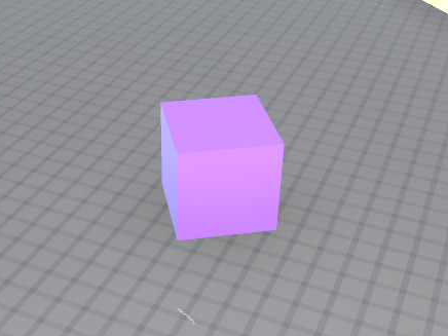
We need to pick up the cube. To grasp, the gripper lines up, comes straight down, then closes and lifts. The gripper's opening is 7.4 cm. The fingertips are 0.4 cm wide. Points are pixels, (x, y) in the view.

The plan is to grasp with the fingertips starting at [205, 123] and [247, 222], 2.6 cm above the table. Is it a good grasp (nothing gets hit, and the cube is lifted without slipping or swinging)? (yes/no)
yes
